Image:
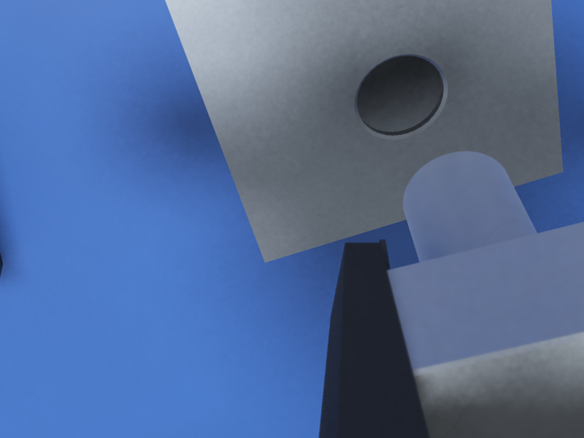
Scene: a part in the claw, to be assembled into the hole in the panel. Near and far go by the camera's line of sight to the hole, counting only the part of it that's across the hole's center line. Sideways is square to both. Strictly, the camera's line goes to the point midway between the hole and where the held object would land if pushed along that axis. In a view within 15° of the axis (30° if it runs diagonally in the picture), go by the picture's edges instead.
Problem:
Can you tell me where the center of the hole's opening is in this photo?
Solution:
[401, 98]
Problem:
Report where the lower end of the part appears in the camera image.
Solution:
[456, 196]
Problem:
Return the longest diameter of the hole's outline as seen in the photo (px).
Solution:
91 px
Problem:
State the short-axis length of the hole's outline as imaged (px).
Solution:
74 px
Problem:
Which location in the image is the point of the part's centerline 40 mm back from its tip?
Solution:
[528, 375]
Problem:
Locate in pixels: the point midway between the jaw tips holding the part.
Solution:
[497, 277]
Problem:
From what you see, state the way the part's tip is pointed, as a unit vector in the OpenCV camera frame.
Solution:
[-0.01, -0.63, 0.78]
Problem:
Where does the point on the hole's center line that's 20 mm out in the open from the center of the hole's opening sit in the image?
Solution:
[427, 148]
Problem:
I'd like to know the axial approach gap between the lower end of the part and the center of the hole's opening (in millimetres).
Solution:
42.3 mm
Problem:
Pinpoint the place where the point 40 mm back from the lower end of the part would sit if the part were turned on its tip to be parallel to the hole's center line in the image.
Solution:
[551, 374]
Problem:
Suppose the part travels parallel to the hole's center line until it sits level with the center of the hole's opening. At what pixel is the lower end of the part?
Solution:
[393, 80]
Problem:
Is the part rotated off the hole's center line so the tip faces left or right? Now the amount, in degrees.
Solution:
right, 4°
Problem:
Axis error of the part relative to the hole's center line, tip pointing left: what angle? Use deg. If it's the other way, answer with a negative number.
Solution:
-4
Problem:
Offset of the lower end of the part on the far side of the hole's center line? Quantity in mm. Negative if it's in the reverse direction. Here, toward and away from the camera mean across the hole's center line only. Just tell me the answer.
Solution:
-4.6
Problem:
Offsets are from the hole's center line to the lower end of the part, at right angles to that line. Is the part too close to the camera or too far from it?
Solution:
Too close
